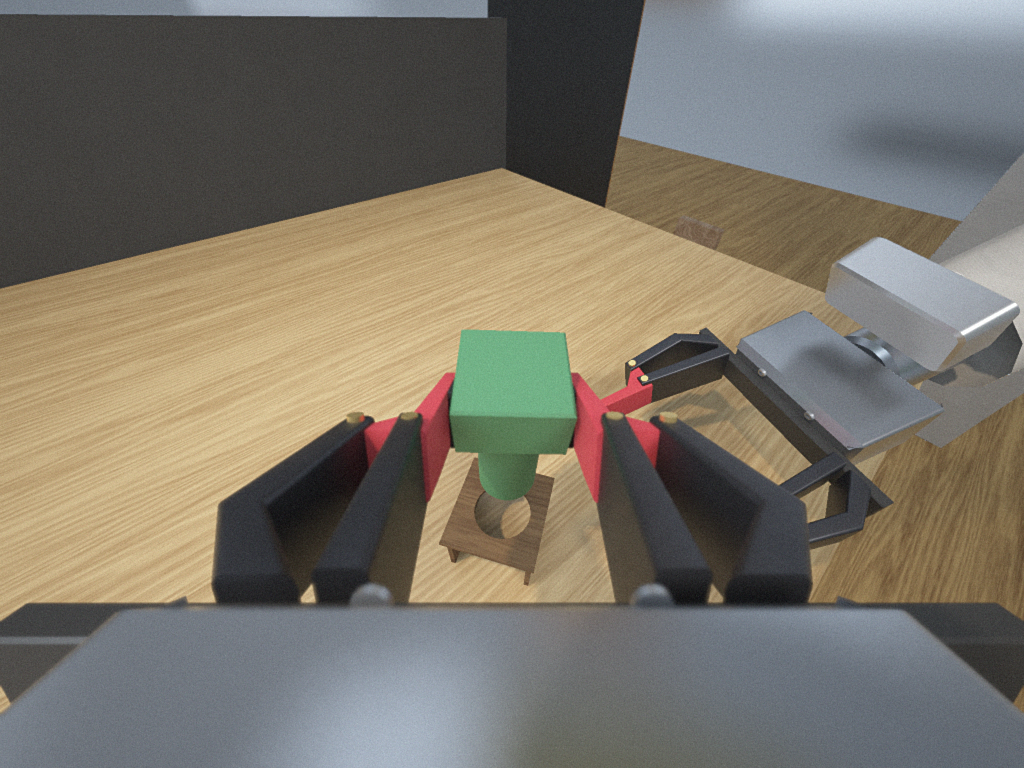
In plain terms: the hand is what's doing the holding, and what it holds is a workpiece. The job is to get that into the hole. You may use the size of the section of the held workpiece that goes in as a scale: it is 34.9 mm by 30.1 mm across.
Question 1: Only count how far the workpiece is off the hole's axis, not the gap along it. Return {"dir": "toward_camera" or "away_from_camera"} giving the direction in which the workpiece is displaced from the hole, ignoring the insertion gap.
{"dir": "away_from_camera"}
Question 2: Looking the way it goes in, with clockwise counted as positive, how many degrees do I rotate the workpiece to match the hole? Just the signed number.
+16
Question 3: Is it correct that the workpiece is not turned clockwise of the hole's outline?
Yes
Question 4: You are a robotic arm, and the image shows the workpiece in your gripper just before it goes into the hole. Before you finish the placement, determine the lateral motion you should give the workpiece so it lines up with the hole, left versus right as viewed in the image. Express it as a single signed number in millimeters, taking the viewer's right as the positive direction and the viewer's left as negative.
-2.4 mm
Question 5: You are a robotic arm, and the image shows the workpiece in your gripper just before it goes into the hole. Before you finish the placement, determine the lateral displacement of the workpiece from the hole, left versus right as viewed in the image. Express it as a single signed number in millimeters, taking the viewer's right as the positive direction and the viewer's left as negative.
+2.4 mm
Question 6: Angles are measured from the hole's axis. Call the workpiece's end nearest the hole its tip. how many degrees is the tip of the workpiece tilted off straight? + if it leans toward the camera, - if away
-4°
